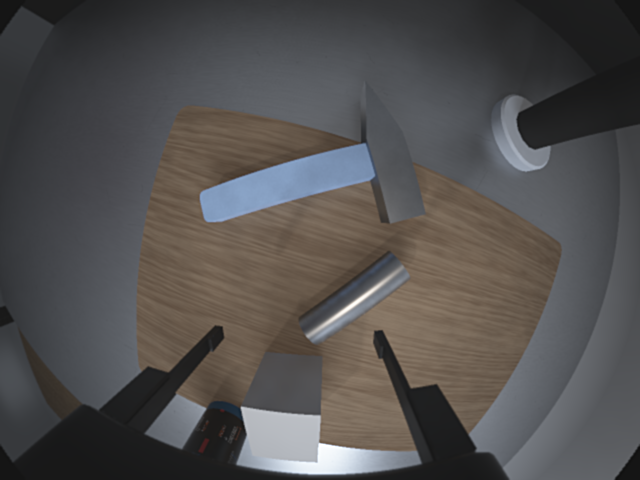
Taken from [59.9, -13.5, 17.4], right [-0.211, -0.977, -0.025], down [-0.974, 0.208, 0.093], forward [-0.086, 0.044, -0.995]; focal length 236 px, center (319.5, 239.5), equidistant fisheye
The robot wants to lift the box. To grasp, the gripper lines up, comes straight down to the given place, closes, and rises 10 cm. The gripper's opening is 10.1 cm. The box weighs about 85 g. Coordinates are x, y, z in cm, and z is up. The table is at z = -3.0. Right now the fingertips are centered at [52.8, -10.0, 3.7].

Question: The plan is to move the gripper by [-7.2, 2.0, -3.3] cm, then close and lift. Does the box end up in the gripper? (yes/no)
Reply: yes

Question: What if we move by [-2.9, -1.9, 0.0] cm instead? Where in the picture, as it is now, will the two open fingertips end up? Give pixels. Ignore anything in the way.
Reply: [260, 364] and [403, 363]

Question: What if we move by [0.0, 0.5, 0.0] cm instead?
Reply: [217, 332] and [365, 338]
